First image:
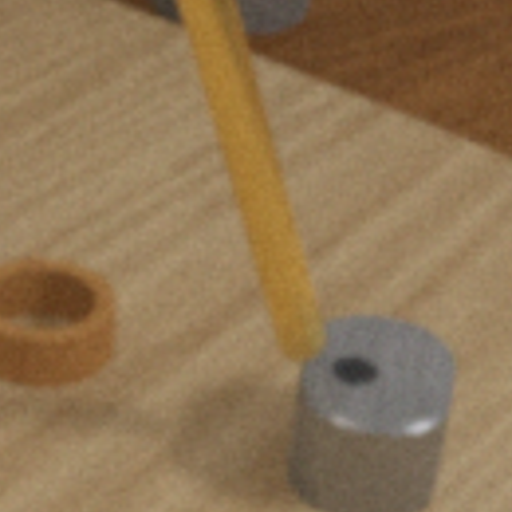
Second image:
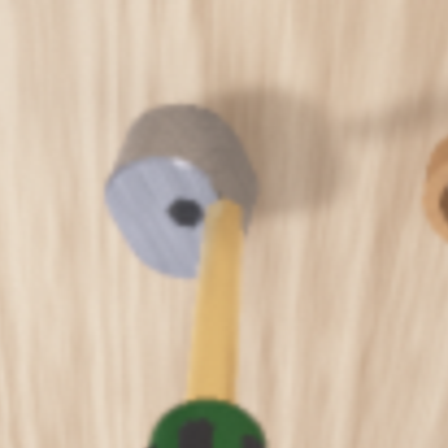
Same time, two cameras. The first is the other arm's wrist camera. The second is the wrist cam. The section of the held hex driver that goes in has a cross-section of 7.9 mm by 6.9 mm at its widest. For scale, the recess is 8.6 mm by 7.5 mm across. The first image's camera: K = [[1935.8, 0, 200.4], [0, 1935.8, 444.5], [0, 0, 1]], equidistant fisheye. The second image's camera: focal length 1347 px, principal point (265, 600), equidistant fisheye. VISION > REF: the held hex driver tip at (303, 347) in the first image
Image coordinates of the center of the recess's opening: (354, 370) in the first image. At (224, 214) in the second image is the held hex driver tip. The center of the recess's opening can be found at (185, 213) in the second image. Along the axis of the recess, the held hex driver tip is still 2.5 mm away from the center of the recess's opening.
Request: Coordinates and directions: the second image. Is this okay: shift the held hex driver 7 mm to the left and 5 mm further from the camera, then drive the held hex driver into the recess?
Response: Not yet. Tilt the held hex driver's rear end 5° to the left and 20° further from the camera, pivoting on its tip. Roll it 20° anticlockwise, as seen from its rear end. Then make that move, and guide it straight in.

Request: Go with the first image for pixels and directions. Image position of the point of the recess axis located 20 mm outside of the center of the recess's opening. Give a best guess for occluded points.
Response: (370, 268)

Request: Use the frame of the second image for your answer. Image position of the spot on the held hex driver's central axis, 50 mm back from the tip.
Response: (216, 329)

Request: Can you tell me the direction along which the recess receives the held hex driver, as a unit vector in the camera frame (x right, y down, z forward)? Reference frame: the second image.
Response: [0.17, -0.82, 0.54]

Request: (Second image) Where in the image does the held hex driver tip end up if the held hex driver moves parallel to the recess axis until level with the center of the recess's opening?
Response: (226, 206)

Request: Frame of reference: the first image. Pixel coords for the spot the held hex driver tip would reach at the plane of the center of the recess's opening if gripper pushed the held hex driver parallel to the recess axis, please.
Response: (302, 359)

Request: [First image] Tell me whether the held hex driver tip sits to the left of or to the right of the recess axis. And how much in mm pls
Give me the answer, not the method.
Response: Left, 9 mm

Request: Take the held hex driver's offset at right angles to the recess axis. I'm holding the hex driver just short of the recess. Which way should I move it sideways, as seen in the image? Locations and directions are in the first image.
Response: Right.
